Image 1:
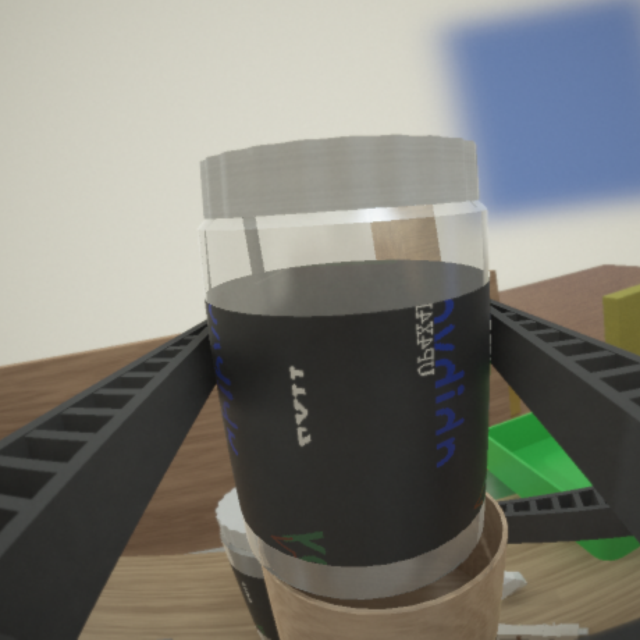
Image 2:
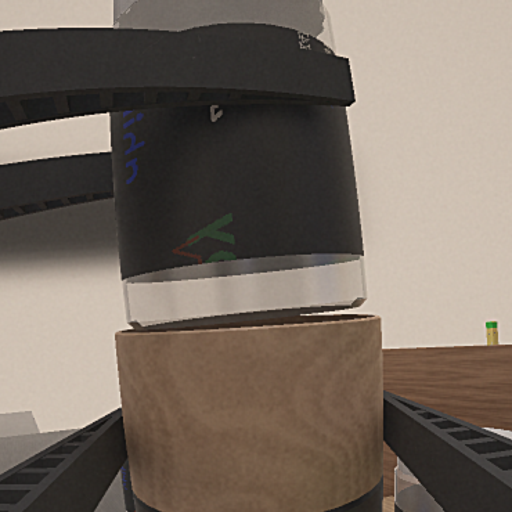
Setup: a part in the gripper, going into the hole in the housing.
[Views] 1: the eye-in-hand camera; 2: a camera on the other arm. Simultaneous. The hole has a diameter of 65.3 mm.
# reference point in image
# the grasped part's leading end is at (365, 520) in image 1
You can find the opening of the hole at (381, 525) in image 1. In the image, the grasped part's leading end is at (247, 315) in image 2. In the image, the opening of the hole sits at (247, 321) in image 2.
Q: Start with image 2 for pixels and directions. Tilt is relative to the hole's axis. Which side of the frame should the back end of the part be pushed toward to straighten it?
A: Right
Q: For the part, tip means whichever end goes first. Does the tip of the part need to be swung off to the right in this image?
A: No.
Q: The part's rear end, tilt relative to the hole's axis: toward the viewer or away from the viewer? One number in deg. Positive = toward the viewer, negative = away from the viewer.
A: 1
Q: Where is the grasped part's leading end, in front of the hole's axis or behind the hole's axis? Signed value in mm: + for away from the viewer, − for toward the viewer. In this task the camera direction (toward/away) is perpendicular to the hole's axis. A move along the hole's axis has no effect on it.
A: 4.6
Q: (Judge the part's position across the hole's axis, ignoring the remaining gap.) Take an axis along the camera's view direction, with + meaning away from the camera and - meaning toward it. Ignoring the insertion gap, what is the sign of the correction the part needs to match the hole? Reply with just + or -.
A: -
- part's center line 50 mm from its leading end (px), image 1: (351, 351)
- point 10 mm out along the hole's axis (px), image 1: (379, 496)
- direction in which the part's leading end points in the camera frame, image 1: [0.06, 0.99, 0.14]
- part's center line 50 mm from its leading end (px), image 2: (229, 135)
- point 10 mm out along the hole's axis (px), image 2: (245, 282)
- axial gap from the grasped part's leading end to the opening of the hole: 1.4 mm
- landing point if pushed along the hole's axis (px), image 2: (247, 320)
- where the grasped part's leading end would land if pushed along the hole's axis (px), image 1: (365, 524)
